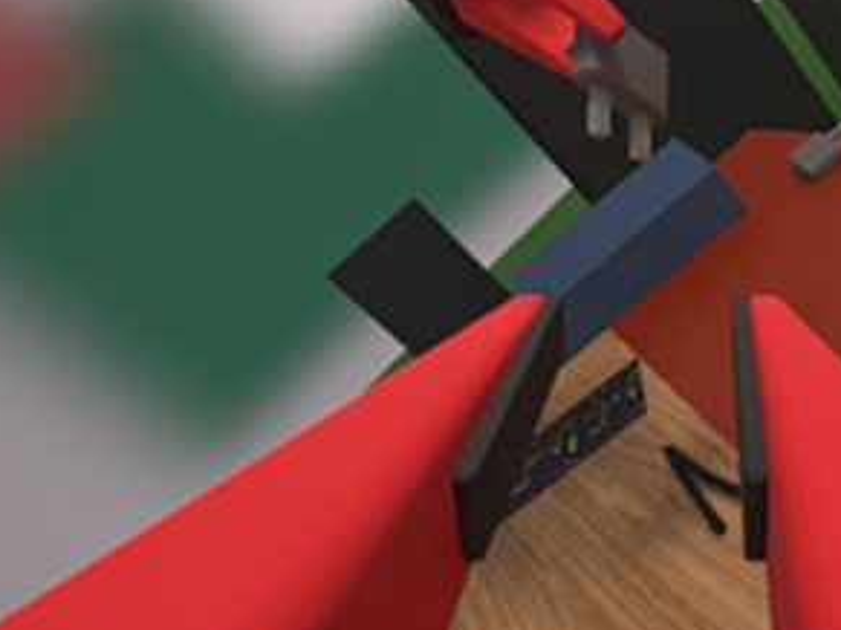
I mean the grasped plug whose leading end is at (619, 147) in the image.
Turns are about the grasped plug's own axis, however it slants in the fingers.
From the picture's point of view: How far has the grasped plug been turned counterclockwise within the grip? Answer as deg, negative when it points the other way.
29
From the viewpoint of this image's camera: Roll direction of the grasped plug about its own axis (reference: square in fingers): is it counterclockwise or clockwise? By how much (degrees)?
29° counterclockwise
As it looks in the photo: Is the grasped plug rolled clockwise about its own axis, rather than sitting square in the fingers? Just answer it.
No
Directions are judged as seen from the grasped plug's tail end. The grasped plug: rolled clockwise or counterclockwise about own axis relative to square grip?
Clockwise
